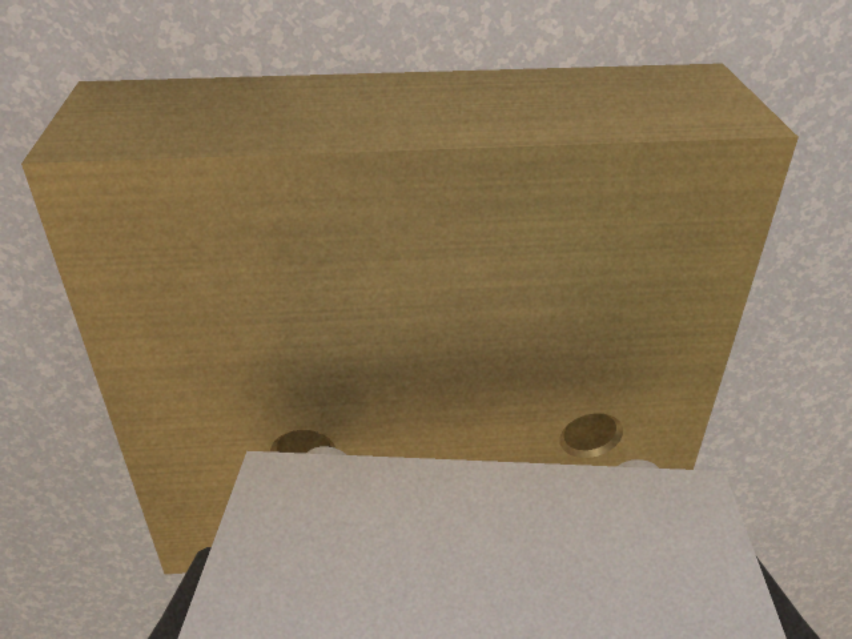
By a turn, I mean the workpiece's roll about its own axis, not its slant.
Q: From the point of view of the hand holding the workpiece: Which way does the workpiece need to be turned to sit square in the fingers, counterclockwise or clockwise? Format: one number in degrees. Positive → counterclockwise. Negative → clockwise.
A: 0
